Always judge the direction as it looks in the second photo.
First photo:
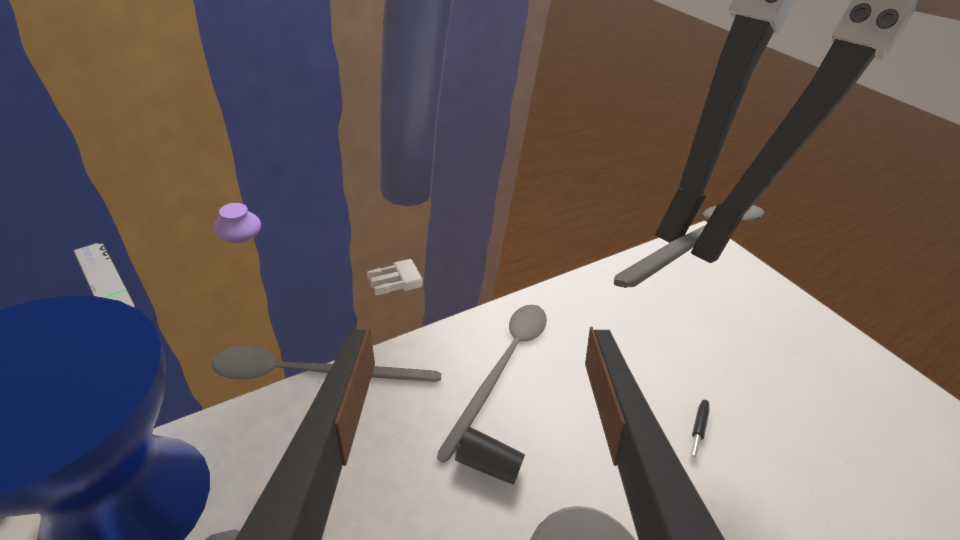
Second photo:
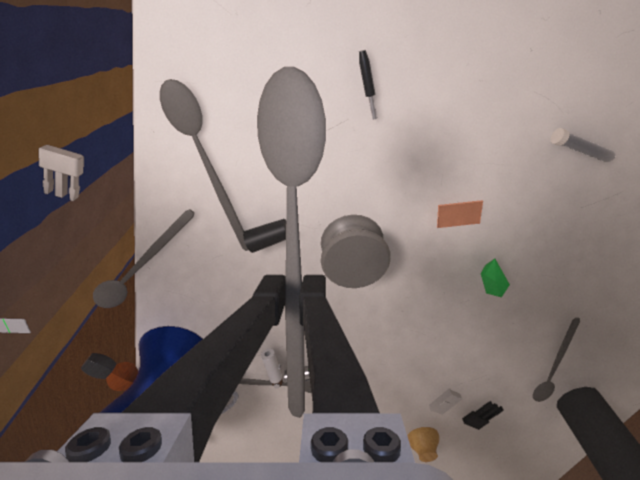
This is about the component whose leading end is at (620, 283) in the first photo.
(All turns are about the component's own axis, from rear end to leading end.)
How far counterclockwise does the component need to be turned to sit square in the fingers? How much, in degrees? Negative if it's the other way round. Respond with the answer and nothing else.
21.0
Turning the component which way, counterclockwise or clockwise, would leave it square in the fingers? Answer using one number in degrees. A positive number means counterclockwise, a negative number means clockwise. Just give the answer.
21.0
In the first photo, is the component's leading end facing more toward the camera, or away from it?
Toward
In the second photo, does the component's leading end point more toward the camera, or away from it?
Away
